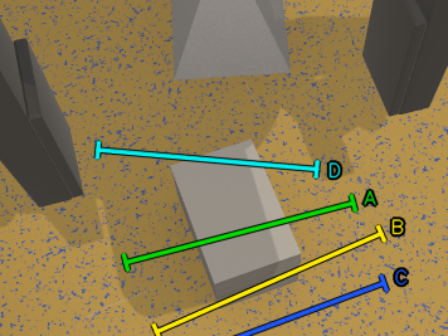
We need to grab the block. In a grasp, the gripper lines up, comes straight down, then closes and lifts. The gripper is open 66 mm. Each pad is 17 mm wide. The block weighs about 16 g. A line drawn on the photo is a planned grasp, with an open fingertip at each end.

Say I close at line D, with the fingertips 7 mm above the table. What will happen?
It slips out as the fingers close.
